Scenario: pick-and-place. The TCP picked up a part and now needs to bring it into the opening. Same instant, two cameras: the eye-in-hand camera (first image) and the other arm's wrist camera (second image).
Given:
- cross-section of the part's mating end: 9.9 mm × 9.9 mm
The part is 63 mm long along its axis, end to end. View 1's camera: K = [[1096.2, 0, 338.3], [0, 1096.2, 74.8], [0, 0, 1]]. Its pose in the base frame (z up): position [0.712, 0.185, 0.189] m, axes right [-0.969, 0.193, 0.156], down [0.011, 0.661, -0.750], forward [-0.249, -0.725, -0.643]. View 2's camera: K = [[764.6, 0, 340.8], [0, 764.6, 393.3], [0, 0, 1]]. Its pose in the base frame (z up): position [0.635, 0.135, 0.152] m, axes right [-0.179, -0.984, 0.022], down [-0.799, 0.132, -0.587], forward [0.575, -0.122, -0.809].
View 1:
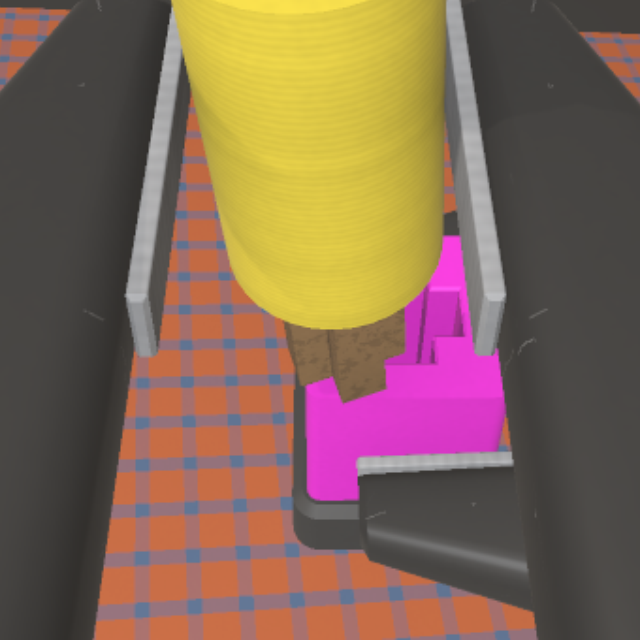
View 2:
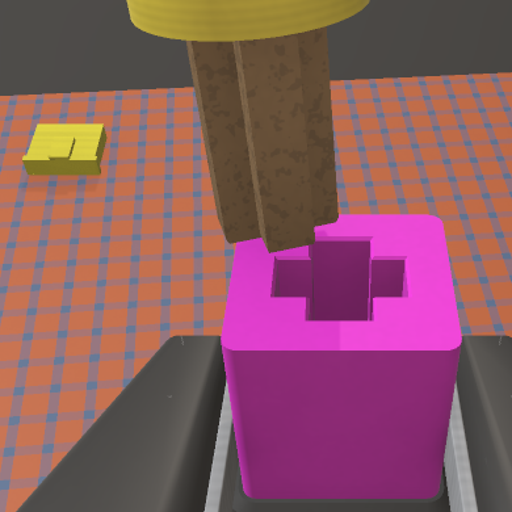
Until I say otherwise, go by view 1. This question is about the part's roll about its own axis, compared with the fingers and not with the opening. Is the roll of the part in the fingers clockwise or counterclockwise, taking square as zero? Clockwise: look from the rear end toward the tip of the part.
Counterclockwise
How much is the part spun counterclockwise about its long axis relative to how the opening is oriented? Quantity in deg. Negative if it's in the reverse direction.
17.3
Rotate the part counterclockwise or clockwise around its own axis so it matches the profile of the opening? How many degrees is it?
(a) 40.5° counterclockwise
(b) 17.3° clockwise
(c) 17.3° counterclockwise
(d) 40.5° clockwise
b
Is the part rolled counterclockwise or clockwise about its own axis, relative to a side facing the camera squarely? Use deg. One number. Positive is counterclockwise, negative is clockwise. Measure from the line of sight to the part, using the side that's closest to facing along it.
13.2
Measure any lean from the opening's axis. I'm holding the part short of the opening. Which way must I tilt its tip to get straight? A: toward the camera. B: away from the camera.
A
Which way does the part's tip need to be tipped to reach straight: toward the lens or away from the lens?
Toward the lens, by 3.6°.
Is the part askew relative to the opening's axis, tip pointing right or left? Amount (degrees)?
4.0° right
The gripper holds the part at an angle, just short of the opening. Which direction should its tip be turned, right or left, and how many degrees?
Left, 4.0 degrees
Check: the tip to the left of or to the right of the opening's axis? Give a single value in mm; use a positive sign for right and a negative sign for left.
-5
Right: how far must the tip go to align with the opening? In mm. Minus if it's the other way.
5
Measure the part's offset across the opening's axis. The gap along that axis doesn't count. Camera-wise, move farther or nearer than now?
Farther
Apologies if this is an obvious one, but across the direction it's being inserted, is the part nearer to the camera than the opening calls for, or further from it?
nearer
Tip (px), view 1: (346, 352)
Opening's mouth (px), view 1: (403, 311)
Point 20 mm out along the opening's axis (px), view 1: (416, 167)
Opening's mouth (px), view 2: (341, 275)
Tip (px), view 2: (278, 222)
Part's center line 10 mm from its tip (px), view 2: (264, 109)
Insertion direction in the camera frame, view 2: [0.00, 0.70, 0.72]
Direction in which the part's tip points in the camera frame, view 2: [0.06, 0.75, 0.66]
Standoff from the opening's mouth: 2 mm
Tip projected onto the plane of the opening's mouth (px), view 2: (279, 237)
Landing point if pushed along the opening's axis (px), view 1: (346, 361)
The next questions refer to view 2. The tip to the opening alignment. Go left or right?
Right
